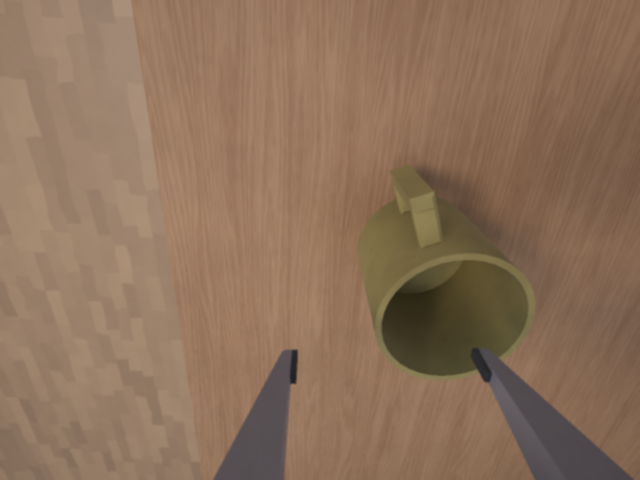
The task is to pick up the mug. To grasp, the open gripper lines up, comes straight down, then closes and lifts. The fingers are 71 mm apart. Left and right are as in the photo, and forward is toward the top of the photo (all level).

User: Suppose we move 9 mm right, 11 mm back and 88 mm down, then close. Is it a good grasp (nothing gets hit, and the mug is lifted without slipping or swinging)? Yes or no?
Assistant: Yes

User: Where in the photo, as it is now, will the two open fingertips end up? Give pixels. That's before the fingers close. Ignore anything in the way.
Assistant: [318, 266] and [428, 266]

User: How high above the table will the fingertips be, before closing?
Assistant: 36 mm

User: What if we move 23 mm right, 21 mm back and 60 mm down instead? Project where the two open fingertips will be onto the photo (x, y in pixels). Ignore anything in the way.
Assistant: [343, 305] and [463, 304]

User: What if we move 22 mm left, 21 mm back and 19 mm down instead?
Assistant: [254, 357] and [401, 356]
